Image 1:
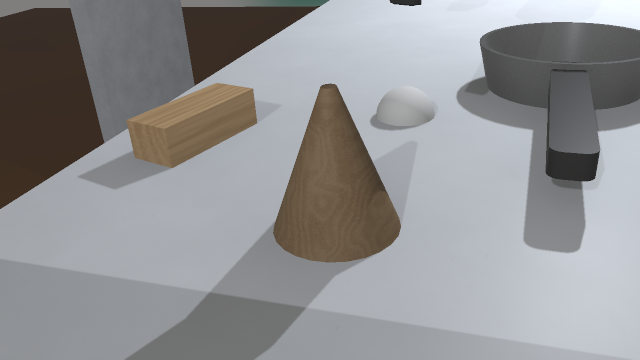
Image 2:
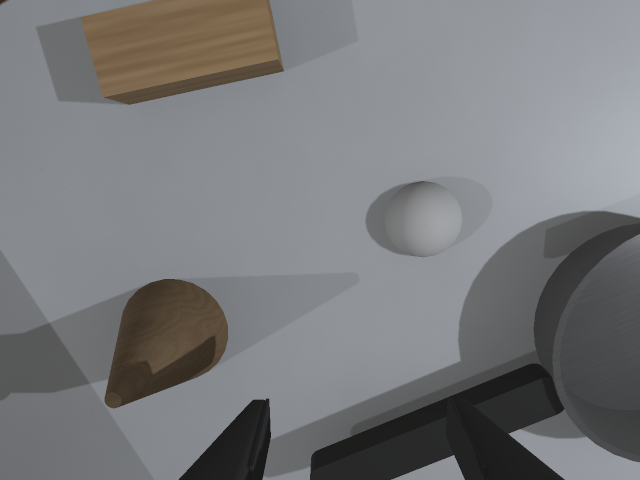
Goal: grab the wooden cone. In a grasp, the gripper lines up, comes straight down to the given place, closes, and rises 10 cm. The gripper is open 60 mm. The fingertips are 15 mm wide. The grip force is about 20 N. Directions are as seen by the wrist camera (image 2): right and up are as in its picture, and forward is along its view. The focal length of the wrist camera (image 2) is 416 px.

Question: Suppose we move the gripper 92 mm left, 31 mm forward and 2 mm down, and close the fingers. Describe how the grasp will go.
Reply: It's held firmly, and lifts cleanly.

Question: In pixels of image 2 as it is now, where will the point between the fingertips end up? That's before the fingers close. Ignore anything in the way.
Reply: (130, 390)

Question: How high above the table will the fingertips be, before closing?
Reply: 62 mm
